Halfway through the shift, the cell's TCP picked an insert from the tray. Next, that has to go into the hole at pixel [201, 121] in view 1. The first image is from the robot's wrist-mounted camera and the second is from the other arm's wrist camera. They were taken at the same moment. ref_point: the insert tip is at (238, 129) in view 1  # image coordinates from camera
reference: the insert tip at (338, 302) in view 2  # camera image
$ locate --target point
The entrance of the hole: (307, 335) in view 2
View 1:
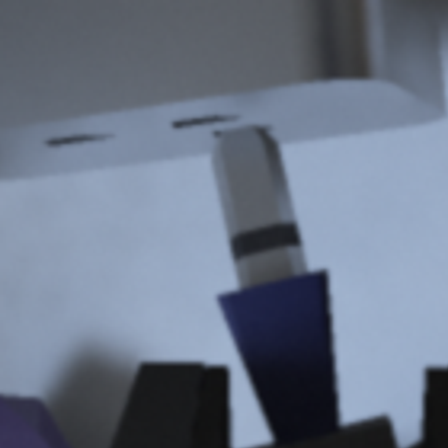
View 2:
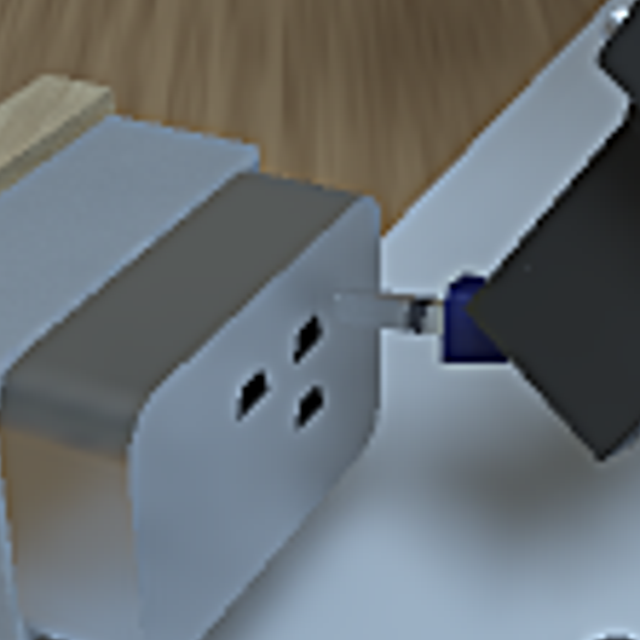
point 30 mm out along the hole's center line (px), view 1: (230, 443)
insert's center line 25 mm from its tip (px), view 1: (301, 402)
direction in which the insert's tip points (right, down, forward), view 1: [-0.23, -0.96, 0.18]
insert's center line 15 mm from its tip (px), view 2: (458, 318)
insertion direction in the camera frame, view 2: [-0.87, -0.25, 0.41]
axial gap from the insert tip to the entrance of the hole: 1.7 mm
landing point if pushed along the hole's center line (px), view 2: (325, 299)
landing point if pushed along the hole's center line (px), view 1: (237, 111)

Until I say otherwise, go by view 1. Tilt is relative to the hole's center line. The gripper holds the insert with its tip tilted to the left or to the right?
The tip is tilted to the left.

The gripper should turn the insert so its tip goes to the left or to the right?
So the tip goes to the right.

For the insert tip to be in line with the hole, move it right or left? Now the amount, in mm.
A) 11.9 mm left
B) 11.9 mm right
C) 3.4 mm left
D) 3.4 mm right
C

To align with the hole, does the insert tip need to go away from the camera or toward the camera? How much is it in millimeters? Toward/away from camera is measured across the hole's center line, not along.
away, 4.1 mm

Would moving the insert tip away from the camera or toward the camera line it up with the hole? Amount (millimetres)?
away, 4.1 mm

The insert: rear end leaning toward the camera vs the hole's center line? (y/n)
yes

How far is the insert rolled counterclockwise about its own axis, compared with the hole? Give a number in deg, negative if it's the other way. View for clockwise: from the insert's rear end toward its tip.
-17

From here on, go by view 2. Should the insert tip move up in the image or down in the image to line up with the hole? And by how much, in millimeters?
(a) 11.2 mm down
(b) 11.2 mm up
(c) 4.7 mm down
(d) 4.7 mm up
c
